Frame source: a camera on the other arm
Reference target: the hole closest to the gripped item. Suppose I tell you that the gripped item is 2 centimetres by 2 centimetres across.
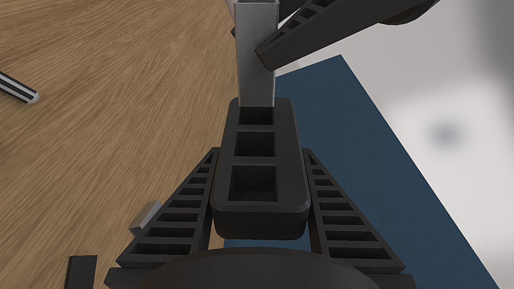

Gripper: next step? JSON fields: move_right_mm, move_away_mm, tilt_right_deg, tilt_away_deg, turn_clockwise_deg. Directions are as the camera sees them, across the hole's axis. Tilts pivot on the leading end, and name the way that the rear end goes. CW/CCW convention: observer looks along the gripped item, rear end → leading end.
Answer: {"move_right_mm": -0.4, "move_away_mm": -0.2, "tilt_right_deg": 0, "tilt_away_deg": 0, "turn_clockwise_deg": 0}
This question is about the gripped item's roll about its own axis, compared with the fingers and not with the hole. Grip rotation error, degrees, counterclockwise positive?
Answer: -26°
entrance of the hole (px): (256, 114)
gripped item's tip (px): (256, 97)
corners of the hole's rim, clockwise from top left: (240, 105), (272, 105), (273, 124), (237, 123)
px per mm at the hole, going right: 1.6
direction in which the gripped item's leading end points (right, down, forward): [0.00, 0.76, 0.64]
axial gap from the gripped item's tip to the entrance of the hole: 11 mm
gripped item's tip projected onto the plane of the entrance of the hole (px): (256, 114)
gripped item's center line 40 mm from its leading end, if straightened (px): (256, 25)
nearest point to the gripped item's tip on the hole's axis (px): (256, 98)
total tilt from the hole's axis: 0°
